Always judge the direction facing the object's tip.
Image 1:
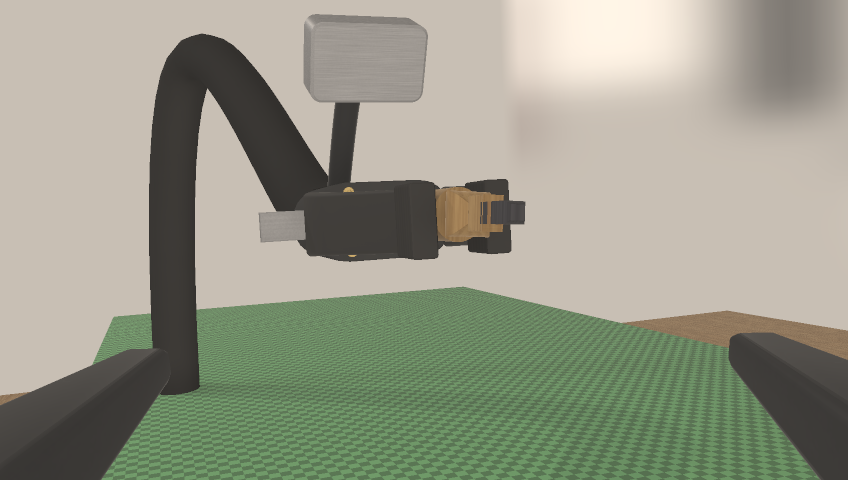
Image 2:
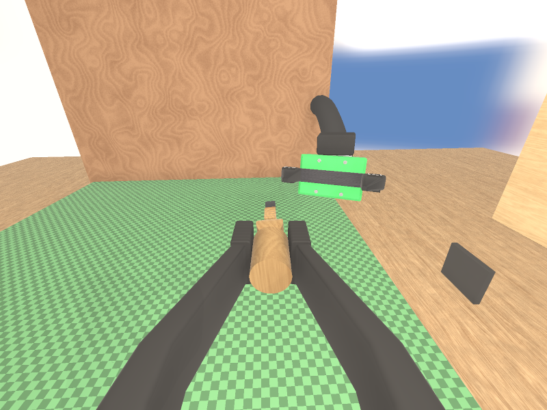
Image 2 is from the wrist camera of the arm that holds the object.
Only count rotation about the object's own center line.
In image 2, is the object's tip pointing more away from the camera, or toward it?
Away

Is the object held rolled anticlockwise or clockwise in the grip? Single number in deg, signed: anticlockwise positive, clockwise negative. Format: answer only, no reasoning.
-5
